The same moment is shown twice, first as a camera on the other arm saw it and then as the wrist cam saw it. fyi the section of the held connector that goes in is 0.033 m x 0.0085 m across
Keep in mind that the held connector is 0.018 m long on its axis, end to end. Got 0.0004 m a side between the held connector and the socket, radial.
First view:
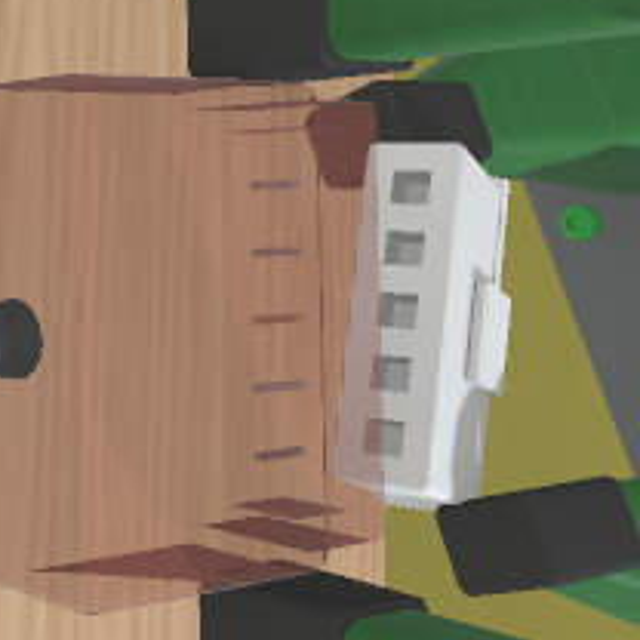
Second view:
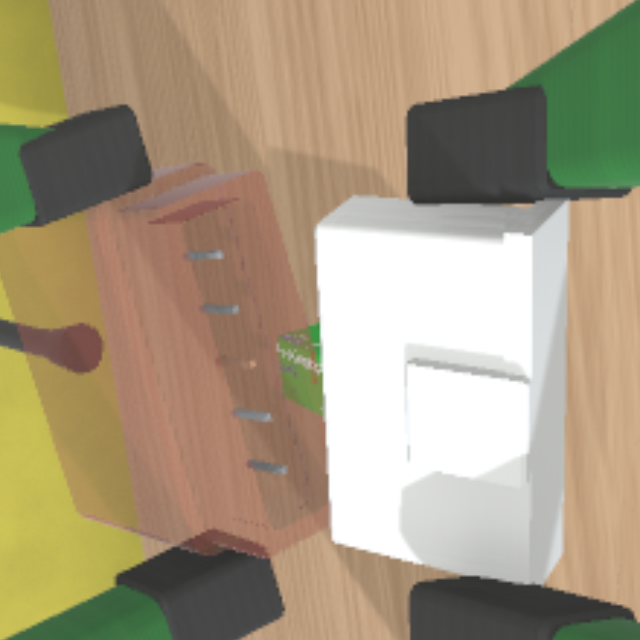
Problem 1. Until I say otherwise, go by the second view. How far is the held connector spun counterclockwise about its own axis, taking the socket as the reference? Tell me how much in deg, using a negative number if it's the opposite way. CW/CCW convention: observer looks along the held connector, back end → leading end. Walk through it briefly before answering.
Across its leading end, its midline runs from (333, 208) to (349, 523)
Matched to the socket, that would run from (333, 207) to (348, 523)
So it's rolled about 0°
Answer: 0
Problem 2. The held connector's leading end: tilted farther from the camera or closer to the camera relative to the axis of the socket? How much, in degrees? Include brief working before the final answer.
If it were straight, the held connector would be seen about 42° from end-on
It's seen about 68° from end-on
Its back end leans 68 - 42 = 26° farther from the camera, so its leading end points closer to the camera
Answer: 26° closer
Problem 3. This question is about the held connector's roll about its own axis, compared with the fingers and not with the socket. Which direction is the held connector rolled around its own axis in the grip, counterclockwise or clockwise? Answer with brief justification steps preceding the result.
Across its leading end, its midline runs from (333, 208) to (349, 523)
Square in the fingers, that would run from (361, 198) to (322, 543)
So it's rolled about 21° counterclockwise
Answer: counterclockwise
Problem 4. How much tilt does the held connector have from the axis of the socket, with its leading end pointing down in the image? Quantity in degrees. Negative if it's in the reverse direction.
-4
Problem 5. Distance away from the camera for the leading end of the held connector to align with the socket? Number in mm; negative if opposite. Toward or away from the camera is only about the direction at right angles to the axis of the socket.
0.2
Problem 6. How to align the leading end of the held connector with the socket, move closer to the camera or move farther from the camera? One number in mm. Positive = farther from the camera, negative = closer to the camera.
0.2
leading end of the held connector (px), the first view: (397, 310)
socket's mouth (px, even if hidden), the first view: (311, 316)
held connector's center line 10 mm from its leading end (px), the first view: (424, 329)
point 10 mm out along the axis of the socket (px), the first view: (384, 311)
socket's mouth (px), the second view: (262, 364)
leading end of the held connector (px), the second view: (341, 372)
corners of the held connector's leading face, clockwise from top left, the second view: (312, 224), (353, 192), (367, 502), (330, 544)
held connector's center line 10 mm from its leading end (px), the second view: (452, 391)
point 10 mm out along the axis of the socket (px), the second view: (331, 371)
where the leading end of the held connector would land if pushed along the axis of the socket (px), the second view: (260, 365)
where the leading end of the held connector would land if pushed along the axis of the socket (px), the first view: (313, 316)
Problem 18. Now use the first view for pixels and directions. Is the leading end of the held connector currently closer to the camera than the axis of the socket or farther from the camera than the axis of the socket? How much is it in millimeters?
0.2 mm closer
